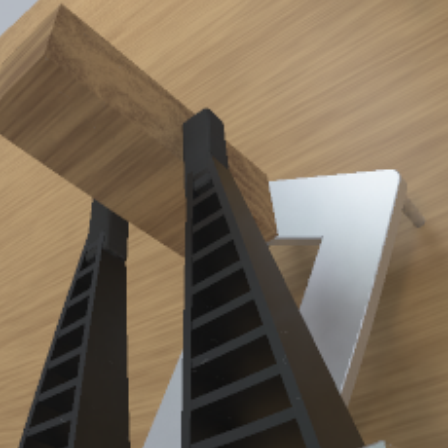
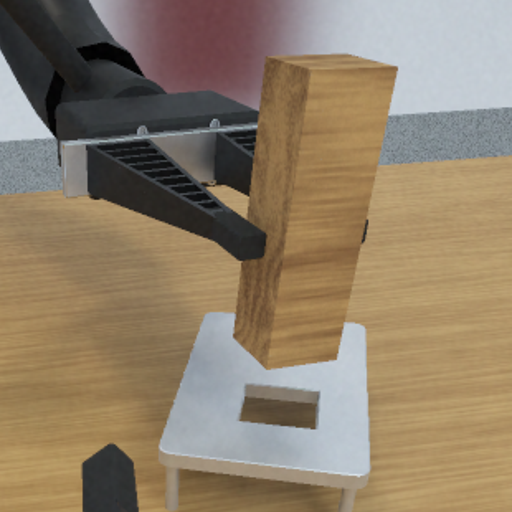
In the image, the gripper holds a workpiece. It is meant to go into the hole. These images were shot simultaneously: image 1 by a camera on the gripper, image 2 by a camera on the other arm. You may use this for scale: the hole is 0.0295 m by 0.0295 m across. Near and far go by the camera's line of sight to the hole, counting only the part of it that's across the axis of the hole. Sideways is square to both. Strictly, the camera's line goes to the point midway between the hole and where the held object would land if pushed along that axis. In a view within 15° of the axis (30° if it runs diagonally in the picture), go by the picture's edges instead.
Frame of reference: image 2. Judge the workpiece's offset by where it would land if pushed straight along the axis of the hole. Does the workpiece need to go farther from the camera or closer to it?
Farther from the camera, by 5.2 mm.

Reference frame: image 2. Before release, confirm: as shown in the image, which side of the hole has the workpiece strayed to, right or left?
Left

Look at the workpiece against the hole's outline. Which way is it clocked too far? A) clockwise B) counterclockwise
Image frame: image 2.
B

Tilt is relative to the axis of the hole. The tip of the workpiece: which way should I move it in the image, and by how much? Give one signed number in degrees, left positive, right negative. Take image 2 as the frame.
-2°
